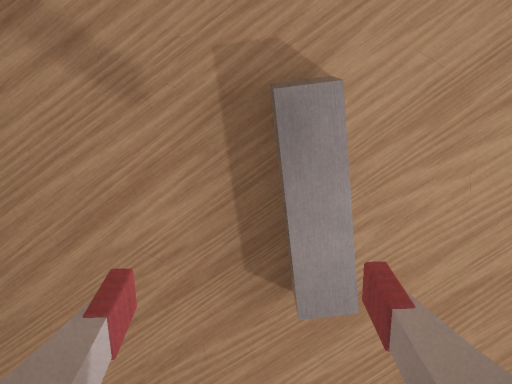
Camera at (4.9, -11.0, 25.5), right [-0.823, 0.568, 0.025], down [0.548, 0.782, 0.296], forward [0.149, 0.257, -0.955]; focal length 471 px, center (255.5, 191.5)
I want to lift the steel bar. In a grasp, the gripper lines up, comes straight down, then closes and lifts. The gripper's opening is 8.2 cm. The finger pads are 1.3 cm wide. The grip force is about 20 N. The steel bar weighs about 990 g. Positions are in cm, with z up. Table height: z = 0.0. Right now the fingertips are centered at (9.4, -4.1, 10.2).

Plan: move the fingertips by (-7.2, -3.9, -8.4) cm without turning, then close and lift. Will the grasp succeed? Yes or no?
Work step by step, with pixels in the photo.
Open fingertips: (238, 67) and (406, 64)
Their height above the table: 1.8 cm
Way in: clear.
The fingers overlap it by 1.3 cm from their tips.
They meet a corner or a slope.
That's too steep for friction to hold.
Answer: No

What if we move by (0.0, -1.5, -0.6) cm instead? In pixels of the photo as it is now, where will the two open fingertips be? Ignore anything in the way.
(113, 250) and (337, 244)
